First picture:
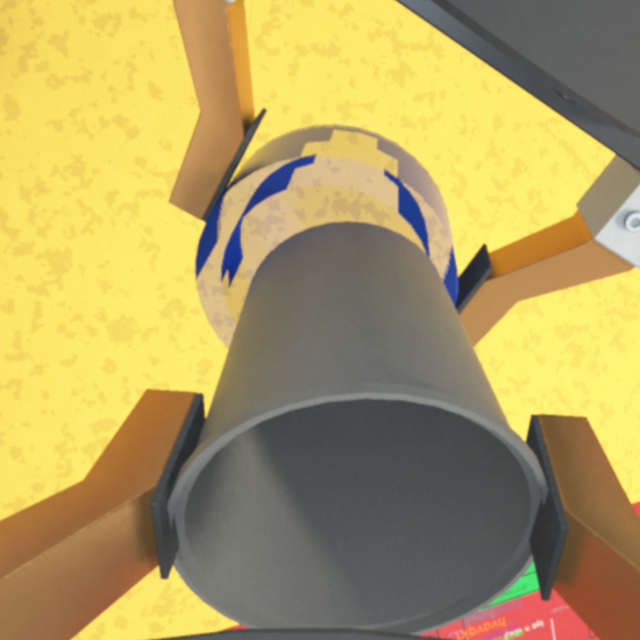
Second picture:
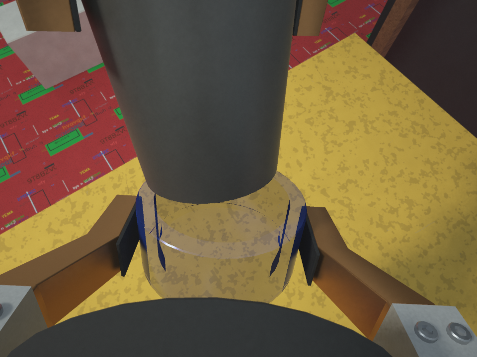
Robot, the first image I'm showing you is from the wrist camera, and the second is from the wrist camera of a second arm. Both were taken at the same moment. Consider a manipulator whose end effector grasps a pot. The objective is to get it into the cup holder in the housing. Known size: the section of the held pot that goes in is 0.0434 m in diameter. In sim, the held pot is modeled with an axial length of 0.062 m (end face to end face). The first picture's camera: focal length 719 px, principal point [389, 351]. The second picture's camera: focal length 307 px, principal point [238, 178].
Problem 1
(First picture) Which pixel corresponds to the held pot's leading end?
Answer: [347, 311]
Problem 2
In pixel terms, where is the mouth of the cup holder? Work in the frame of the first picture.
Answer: [326, 287]
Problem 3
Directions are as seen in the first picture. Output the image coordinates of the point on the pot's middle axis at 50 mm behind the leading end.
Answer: [358, 481]
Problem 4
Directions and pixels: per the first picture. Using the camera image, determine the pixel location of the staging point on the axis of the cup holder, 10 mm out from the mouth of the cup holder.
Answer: [322, 306]
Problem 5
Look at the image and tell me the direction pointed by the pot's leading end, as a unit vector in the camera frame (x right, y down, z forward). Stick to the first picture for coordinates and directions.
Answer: [-0.08, -0.60, 0.79]
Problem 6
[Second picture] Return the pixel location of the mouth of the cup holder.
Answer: [223, 195]
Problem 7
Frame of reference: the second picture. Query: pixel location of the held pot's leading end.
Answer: [211, 167]
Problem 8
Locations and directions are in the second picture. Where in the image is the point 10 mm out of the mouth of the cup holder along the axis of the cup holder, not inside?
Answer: [224, 172]
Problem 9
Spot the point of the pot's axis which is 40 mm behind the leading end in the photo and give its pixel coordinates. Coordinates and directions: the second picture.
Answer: [197, 36]
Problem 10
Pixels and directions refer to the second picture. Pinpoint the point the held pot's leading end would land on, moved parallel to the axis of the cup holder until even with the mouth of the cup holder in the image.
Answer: [210, 200]
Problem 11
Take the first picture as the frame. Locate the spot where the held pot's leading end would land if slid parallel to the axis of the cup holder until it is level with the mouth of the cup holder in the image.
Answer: [351, 283]
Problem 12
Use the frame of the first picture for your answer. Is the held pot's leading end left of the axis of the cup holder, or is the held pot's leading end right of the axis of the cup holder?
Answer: right
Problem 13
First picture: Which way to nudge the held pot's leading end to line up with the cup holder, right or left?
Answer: left
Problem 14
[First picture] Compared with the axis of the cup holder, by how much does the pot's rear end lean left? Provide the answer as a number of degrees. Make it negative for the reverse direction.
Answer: -6
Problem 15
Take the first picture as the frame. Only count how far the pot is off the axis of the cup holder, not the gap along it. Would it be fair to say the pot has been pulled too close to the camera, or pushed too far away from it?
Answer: pulled
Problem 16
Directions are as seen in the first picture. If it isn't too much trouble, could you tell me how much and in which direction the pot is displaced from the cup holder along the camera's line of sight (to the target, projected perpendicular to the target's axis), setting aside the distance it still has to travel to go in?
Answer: 2 mm toward the camera
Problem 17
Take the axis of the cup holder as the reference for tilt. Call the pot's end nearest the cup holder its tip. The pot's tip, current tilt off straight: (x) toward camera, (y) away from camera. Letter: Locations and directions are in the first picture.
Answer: x
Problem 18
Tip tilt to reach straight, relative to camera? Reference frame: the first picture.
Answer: 5° away from the camera.
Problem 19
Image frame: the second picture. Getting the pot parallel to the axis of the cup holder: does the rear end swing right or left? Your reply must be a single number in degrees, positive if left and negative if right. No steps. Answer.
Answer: -8
